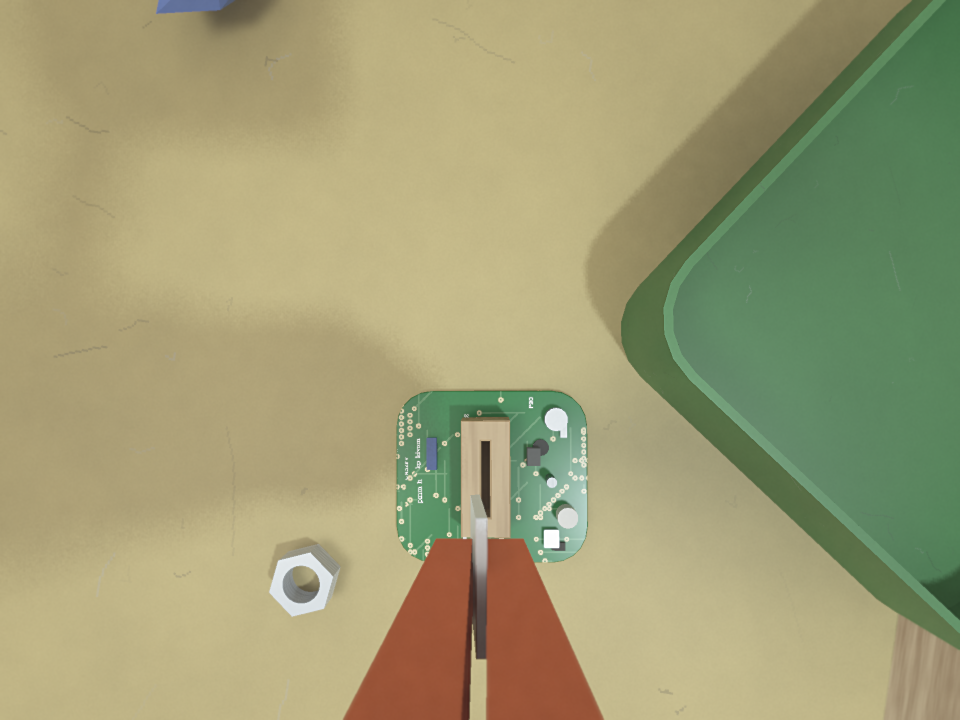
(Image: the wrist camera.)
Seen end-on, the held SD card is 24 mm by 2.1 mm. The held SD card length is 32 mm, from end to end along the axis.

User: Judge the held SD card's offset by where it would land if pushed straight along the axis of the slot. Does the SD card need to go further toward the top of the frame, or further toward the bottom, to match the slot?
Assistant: Further toward the top
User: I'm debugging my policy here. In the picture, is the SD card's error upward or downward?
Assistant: Downward
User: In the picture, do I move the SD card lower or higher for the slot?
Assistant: Move it higher in the picture.
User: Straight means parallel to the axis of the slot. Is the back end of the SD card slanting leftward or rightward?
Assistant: It slants rightward.
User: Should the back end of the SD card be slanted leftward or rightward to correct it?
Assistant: It should be slanted leftward.
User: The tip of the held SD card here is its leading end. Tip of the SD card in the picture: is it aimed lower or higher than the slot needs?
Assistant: lower
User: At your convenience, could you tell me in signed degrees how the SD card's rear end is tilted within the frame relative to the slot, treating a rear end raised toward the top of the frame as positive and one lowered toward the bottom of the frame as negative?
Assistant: +5°
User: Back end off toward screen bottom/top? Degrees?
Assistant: Toward screen top, 5°
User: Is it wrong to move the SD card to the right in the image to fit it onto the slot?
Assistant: No
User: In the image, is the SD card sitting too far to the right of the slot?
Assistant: No
